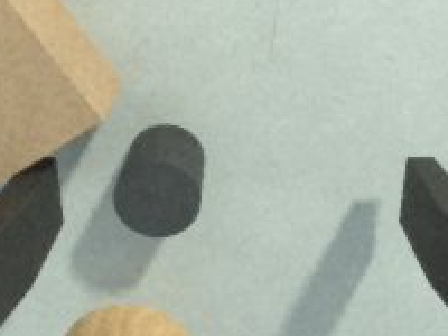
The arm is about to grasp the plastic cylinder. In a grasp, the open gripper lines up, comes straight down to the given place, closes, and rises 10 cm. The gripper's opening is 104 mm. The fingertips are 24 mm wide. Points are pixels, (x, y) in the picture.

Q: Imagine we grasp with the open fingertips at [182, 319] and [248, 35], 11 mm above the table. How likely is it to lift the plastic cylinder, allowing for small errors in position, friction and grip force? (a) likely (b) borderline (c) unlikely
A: b
